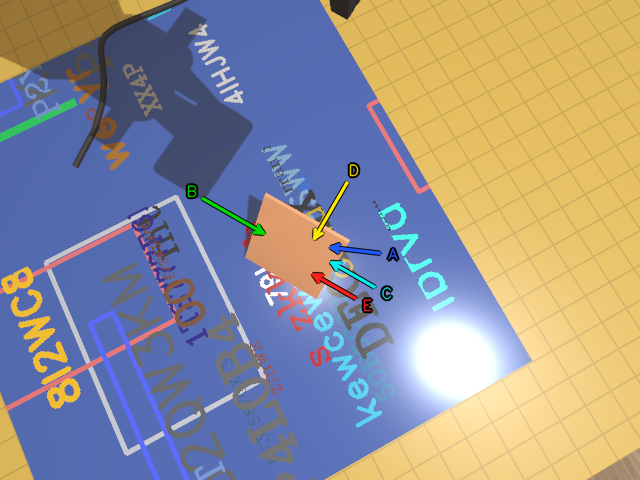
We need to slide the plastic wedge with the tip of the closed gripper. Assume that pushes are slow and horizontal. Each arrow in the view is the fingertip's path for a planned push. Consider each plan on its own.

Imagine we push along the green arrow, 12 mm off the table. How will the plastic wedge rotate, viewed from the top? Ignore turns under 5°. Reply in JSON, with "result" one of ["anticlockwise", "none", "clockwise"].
{"result": "none"}

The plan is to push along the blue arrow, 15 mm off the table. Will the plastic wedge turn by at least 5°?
No

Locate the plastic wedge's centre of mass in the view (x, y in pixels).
(298, 243)

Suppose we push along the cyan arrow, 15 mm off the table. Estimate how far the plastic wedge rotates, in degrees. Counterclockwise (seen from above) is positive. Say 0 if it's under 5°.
0
